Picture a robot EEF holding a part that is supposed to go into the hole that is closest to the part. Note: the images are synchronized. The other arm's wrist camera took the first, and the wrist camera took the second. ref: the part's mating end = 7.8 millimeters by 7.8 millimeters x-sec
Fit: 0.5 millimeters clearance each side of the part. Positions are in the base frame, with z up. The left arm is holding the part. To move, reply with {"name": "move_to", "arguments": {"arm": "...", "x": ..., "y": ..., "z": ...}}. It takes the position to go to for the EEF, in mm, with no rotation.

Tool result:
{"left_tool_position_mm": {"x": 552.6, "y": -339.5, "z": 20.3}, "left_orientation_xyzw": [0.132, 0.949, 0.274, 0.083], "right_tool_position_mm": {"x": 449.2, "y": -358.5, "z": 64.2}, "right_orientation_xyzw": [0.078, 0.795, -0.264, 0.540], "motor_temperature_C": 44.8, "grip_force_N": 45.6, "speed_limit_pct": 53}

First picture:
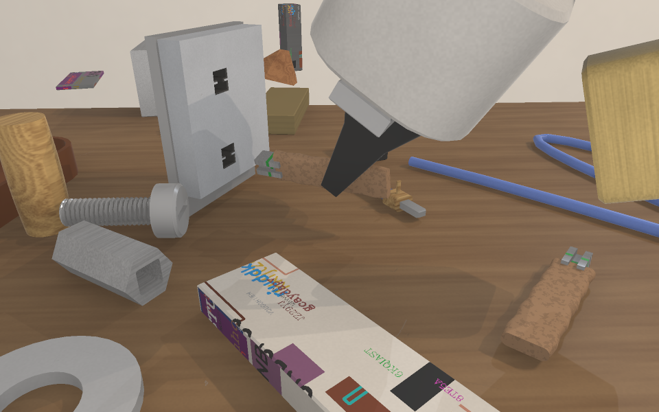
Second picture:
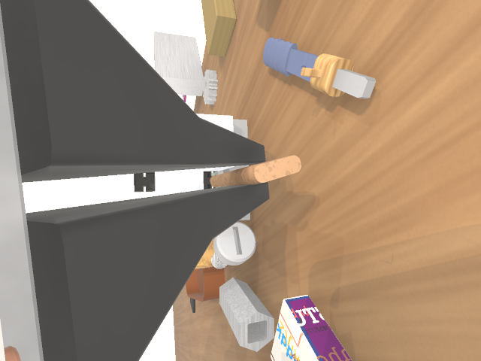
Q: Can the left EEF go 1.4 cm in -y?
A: {"name": "move_to", "arguments": {"arm": "left", "x": 552.6, "y": -353.5, "z": 20.3}}
